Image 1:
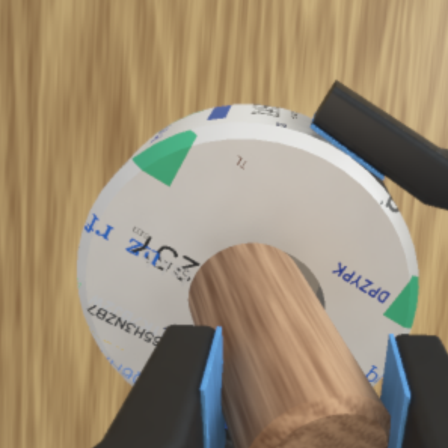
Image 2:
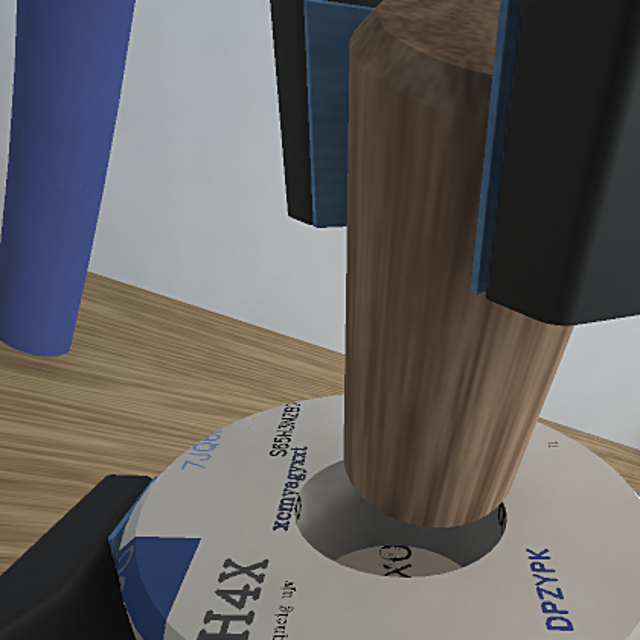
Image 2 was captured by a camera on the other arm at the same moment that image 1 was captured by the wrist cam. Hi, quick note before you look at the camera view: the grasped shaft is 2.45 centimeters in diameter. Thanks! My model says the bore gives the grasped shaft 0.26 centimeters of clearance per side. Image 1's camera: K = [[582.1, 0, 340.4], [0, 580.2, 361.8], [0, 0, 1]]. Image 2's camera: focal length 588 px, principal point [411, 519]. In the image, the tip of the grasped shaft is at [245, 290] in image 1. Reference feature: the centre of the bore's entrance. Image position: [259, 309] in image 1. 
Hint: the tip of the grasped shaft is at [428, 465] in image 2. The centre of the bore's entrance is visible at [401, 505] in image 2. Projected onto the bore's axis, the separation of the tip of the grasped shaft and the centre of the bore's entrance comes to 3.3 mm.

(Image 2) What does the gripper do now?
Swing the grasped shaft's rear end 4° left and 18° to the far side, pivoting on its leading end. Move the grasped shaft 3.4 mm left and 5.8 mm to the near side. Then push it straight in.
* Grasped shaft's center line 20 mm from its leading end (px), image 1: [270, 345]
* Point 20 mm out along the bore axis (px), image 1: [255, 355]
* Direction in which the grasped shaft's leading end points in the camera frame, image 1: [-0.36, -0.61, 0.71]
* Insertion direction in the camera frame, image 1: [-0.08, -0.53, 0.84]
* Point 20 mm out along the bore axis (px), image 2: [408, 371]
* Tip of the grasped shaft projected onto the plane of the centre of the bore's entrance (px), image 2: [426, 485]
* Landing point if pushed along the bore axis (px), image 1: [245, 284]
